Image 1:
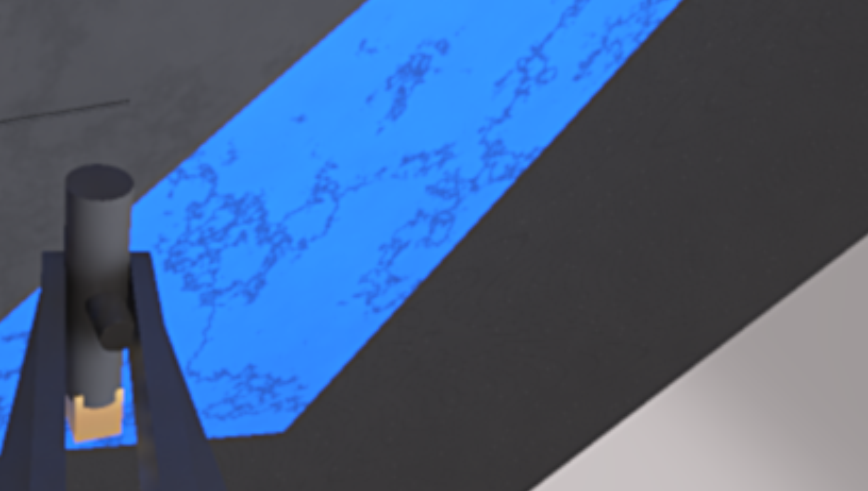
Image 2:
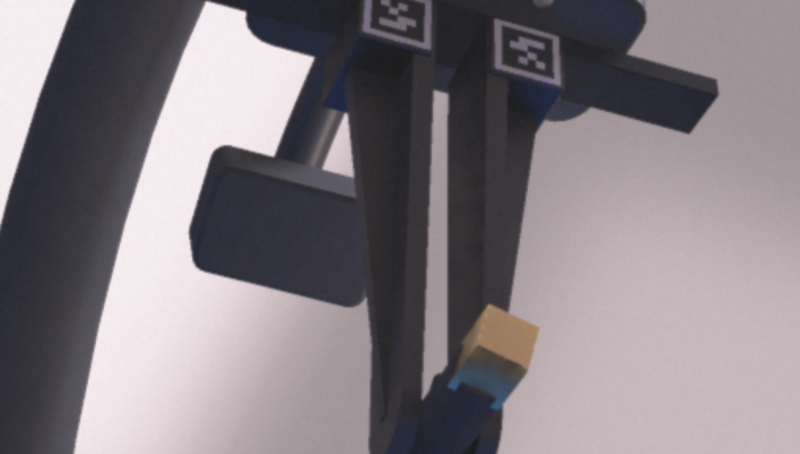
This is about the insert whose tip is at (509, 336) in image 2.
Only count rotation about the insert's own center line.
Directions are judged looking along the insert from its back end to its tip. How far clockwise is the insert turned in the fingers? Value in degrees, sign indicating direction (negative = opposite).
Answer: -14
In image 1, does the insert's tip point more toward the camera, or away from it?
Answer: away
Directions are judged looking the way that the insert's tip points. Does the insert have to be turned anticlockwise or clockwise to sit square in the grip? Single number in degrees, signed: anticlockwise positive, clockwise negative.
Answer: -14
